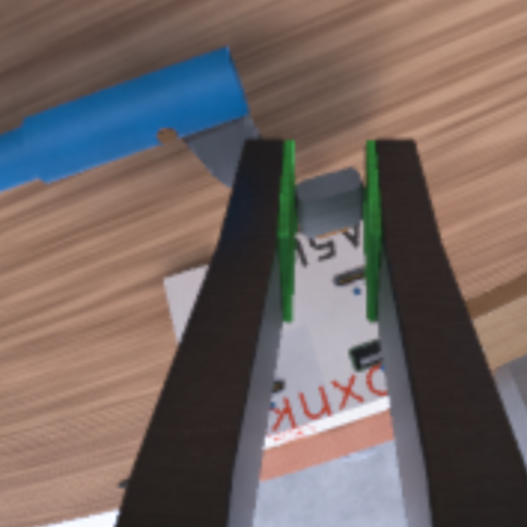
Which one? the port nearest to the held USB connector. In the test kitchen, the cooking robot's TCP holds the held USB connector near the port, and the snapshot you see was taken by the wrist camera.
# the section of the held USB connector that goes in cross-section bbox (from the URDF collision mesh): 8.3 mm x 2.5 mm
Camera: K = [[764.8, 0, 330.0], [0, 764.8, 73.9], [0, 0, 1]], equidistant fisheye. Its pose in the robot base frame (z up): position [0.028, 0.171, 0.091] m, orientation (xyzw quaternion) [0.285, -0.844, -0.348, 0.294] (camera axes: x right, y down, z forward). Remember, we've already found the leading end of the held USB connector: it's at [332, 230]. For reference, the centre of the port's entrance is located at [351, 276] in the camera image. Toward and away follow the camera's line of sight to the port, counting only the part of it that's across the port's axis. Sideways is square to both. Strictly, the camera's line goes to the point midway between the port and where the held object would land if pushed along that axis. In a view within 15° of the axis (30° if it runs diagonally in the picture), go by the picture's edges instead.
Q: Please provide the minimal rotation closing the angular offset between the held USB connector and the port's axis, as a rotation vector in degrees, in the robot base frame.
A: [5, 7, 5]
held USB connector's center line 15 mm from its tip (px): [330, 209]

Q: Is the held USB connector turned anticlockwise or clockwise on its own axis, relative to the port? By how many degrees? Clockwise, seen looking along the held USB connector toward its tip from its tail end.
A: 2 degrees clockwise

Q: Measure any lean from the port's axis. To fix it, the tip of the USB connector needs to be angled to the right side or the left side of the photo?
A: It needs to be angled to the right side.

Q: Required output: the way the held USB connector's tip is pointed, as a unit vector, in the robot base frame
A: [-0.76, 0.63, -0.16]
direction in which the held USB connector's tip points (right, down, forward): [0.02, 0.47, 0.88]
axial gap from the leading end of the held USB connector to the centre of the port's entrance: 25.1 mm
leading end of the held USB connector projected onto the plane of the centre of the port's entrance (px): [348, 269]

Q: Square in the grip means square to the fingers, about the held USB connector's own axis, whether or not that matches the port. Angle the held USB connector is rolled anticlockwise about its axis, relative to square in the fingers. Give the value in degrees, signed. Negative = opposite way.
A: 16

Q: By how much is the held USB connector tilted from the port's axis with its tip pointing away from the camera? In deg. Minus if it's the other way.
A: 9
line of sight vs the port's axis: 21 degrees
